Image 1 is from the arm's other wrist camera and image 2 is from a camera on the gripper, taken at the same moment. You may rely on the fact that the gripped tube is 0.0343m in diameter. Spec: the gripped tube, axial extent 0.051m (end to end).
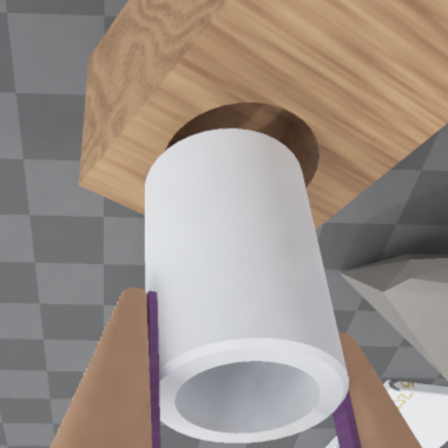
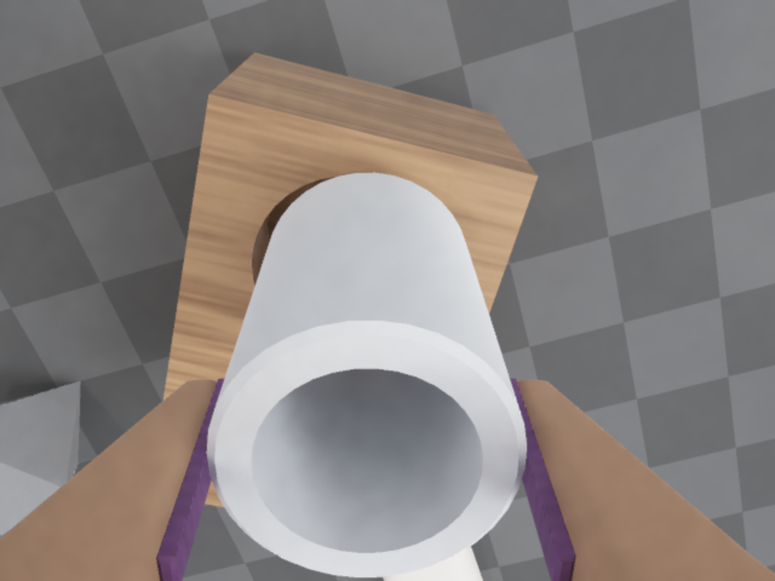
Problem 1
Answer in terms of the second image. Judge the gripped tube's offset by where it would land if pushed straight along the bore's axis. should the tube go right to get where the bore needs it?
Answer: no

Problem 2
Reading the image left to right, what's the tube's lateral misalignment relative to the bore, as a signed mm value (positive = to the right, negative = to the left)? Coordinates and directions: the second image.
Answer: +3 mm

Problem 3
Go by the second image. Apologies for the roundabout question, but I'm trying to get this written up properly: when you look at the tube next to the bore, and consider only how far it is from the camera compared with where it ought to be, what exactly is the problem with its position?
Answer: It's too close to the camera

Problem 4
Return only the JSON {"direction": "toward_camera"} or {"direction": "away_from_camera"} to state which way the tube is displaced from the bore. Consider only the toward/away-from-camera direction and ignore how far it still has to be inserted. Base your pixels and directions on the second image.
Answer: {"direction": "toward_camera"}
